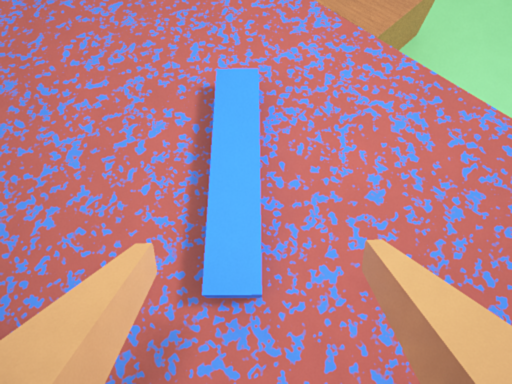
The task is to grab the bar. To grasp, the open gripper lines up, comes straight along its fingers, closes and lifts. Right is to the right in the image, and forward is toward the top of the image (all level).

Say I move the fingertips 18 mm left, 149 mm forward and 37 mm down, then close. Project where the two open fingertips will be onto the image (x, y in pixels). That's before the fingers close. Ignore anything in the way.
(175, 60) and (291, 58)

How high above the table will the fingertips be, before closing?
66 mm

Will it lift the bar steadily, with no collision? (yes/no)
no

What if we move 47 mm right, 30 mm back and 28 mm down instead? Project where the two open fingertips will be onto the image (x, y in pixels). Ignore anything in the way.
(271, 340) and (460, 337)

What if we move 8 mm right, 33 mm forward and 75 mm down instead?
(208, 232) and (332, 230)
